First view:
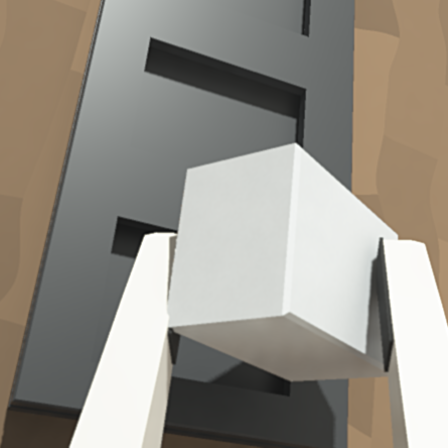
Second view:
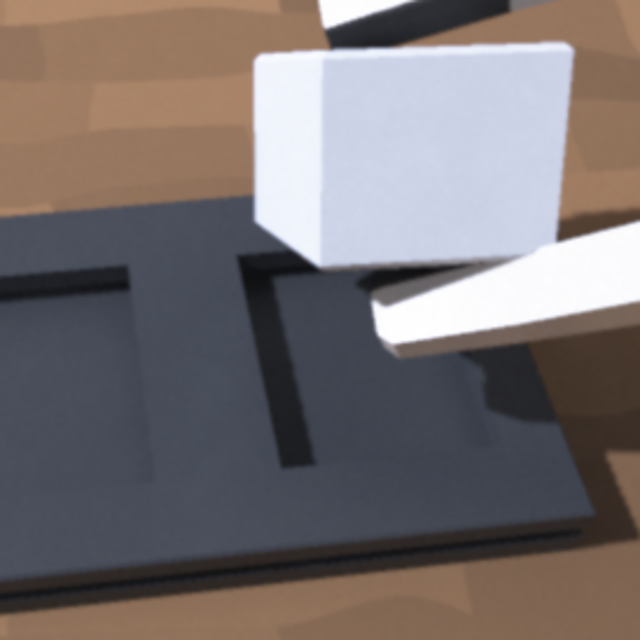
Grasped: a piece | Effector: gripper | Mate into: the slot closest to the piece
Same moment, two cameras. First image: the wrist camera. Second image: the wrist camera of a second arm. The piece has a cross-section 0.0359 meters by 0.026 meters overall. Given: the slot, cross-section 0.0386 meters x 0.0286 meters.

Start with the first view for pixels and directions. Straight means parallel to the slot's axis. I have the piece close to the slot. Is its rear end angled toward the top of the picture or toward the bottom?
Bottom
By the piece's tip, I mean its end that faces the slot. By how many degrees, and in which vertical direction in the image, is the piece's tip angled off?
5° up
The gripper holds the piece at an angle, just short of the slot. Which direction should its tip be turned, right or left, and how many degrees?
Right, 33 degrees
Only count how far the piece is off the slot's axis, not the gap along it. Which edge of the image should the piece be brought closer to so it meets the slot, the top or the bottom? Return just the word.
top
